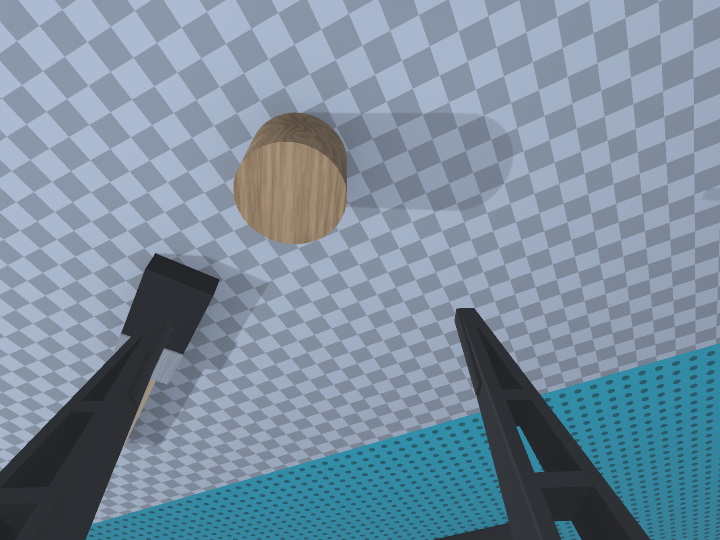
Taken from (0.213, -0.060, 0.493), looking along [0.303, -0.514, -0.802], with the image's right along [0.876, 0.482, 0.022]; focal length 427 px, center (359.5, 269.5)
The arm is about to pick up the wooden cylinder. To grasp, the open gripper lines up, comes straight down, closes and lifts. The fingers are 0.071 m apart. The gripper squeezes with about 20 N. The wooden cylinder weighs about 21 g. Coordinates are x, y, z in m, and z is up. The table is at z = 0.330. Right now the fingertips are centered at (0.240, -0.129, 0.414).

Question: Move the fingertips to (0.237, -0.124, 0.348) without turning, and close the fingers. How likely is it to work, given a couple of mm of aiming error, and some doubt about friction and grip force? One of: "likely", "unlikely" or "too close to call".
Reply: likely
